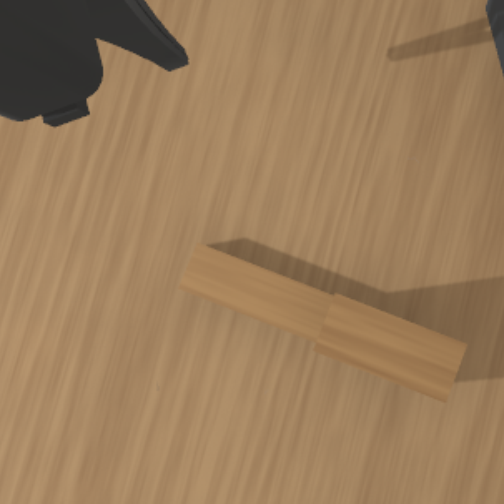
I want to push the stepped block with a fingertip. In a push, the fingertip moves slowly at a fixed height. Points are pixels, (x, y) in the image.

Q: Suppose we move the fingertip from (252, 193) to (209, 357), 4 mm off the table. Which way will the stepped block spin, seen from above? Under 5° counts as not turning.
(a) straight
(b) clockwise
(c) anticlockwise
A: c
